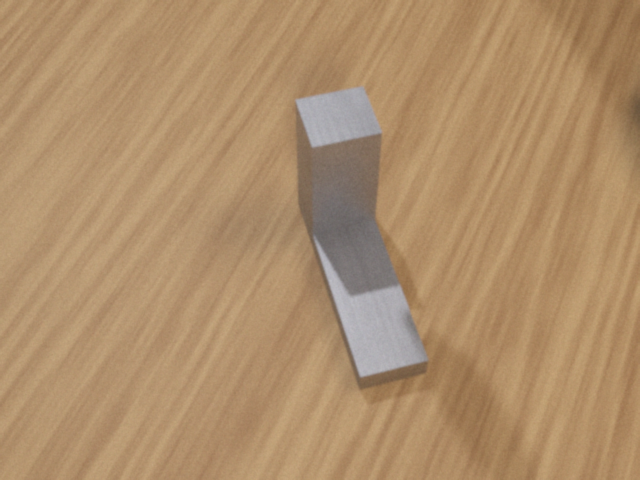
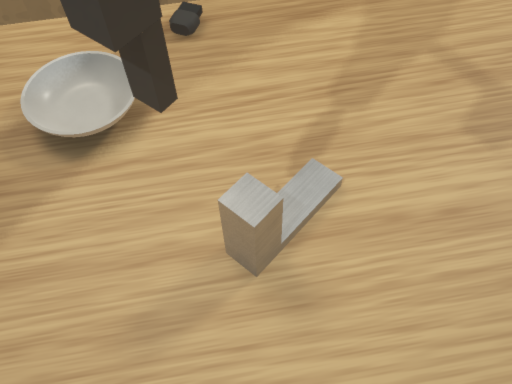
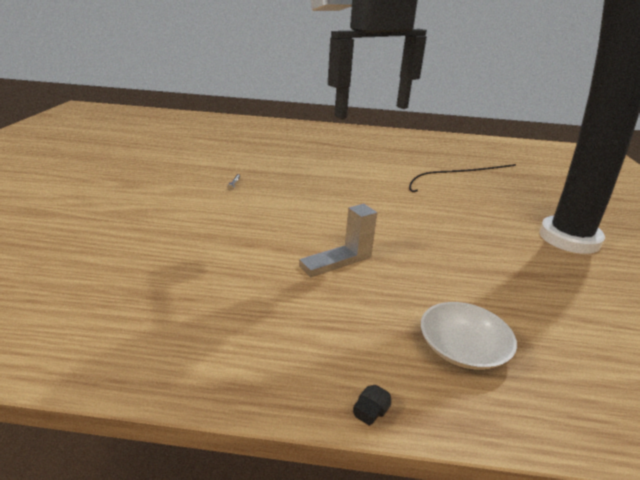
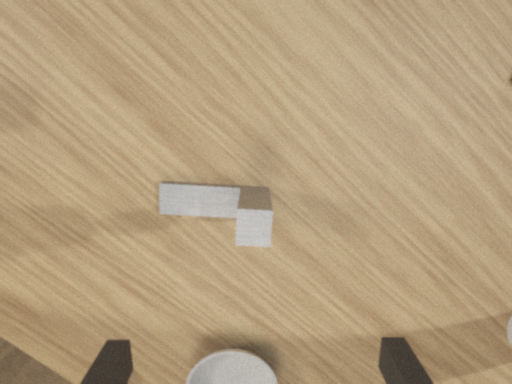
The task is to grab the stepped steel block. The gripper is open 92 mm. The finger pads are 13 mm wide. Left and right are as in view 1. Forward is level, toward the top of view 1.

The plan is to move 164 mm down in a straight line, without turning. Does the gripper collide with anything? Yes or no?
No
